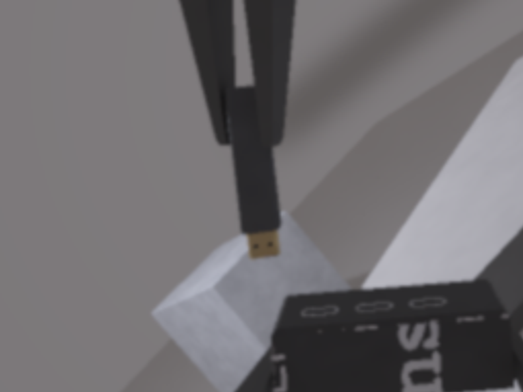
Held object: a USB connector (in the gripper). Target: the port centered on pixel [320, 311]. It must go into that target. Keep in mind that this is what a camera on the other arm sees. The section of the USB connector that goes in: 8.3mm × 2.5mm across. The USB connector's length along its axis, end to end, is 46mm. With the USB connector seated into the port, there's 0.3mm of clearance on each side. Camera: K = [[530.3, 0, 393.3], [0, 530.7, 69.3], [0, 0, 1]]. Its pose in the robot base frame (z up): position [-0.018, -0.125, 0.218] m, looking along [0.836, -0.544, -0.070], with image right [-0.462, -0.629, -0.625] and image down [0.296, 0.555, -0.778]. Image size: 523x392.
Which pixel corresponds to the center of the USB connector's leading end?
[265, 256]
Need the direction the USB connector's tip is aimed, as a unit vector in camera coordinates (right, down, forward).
[0.12, 0.99, -0.03]
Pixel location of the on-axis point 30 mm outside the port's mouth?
[313, 201]
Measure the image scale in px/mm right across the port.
3.8
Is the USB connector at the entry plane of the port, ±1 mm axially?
No
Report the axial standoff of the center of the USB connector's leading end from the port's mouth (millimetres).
17 mm
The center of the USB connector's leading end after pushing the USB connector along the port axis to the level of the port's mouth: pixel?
[268, 319]
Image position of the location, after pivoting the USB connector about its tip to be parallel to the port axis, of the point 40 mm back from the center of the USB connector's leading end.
[255, 106]
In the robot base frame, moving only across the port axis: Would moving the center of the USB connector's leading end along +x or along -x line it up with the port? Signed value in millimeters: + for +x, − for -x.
-4
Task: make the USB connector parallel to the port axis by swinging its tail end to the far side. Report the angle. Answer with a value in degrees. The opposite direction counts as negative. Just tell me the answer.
-2
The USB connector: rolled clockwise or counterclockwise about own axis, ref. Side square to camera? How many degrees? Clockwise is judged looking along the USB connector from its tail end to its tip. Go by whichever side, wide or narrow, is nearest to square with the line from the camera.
Unclear from this view: probably between 32° clockwise and 2° clockwise. I'd look again from closer, or from another side.
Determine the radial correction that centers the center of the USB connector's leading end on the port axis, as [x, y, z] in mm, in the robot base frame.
[-3.7, -10.4, -7.8]
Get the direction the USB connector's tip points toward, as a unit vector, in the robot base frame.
[0.22, 0.49, -0.85]
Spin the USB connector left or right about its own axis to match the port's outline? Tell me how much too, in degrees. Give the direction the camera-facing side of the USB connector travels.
Unclear from this view: probably between 10° left and 20° right. A closer look or another angle would help.
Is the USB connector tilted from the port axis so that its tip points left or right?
Right
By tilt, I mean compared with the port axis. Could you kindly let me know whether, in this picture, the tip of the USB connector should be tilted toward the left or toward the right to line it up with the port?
The tip should be tilted toward the left.
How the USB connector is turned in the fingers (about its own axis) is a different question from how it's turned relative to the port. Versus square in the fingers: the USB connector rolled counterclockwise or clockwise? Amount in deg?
Unclear from this view: somewhere between 16° counterclockwise and 46° counterclockwise. I'd look again from closer, or from another side.
